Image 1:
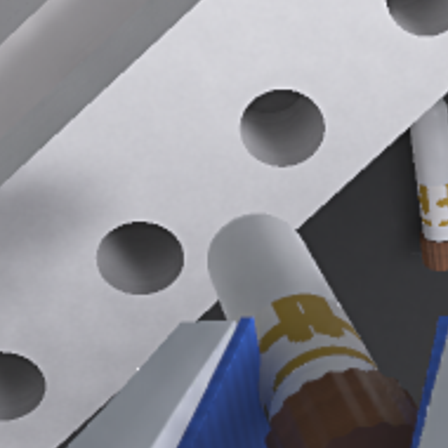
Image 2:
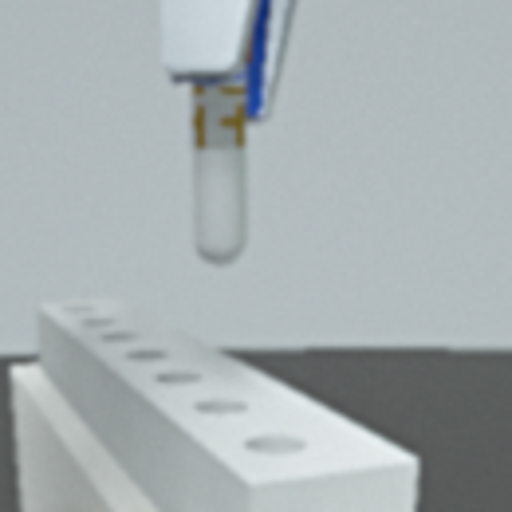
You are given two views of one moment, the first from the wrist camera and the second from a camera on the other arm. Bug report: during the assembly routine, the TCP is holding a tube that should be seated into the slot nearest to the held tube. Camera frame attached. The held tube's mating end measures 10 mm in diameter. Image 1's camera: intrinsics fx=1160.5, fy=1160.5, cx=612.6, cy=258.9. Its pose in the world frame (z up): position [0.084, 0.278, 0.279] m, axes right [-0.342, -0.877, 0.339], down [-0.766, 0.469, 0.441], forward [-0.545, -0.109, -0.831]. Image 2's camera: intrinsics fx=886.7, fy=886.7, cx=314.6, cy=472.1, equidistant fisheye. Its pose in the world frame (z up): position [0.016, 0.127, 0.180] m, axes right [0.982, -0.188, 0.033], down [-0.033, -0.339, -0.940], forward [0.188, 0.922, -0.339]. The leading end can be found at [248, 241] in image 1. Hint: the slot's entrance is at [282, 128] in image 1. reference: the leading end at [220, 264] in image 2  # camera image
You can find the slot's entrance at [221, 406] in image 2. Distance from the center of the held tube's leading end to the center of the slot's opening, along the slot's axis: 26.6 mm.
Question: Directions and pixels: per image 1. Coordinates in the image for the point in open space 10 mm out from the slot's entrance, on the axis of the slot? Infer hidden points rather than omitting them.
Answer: [291, 157]

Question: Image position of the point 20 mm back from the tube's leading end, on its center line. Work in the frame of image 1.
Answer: [290, 327]

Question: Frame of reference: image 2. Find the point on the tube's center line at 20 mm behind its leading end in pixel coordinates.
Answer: [218, 161]

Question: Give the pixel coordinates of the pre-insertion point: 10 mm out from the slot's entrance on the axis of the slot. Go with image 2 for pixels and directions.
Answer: [221, 356]

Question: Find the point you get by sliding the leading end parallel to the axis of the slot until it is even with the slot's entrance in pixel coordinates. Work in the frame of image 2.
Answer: [219, 397]

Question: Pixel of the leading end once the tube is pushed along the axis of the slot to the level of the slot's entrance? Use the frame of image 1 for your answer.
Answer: [231, 151]

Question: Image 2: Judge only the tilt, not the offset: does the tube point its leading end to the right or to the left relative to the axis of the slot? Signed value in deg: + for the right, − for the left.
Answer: +2

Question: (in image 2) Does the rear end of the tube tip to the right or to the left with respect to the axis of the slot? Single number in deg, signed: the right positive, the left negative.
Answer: -2

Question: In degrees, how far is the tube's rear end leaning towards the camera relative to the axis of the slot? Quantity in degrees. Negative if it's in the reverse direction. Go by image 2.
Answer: +7

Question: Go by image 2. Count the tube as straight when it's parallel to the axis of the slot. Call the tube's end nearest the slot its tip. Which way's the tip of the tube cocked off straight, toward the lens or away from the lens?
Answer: Away

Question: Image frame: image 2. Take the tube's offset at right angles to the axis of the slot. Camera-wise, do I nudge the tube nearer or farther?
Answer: nearer
